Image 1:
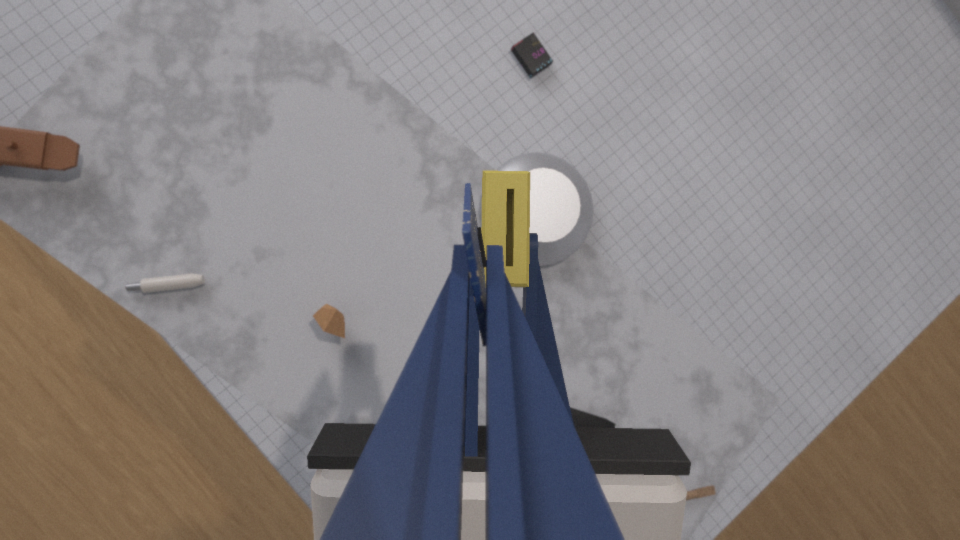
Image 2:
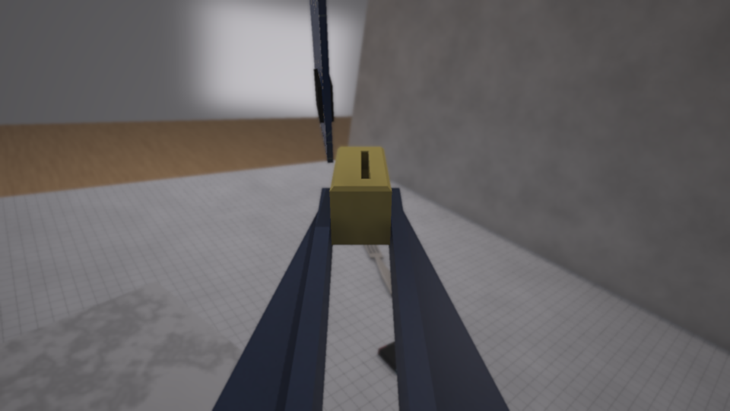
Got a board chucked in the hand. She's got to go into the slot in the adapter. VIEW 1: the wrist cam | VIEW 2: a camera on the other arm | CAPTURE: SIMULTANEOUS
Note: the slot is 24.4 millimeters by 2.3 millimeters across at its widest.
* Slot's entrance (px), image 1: (509, 227)
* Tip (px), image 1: (474, 222)
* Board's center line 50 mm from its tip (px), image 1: (476, 274)
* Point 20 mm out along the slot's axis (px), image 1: (514, 218)
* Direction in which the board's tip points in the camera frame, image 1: [-0.01, -0.32, 0.95]
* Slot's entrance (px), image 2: (365, 163)
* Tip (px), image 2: (325, 136)
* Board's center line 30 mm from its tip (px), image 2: (318, 25)
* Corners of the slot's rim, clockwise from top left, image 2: (361, 151), (368, 151), (370, 178), (361, 178)
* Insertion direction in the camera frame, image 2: [0.00, 0.91, 0.43]
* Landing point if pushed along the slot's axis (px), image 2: (326, 162)
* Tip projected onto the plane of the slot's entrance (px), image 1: (474, 225)

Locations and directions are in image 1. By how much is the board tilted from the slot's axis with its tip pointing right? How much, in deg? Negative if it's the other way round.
0

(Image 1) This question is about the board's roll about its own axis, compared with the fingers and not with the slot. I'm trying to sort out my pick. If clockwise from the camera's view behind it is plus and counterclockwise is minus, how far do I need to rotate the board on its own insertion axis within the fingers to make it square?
10°

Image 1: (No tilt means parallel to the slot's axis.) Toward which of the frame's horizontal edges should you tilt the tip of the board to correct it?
Toward the bottom edge

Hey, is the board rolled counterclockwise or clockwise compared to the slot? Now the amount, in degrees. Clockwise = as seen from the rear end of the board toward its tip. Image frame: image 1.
Counterclockwise, 11°

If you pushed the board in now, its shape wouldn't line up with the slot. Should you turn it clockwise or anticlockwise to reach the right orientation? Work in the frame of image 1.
Turn it clockwise.

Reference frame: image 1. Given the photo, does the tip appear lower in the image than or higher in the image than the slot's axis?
Higher

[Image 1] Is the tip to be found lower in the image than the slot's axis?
No

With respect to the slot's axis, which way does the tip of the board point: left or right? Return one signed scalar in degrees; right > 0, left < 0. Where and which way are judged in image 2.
0
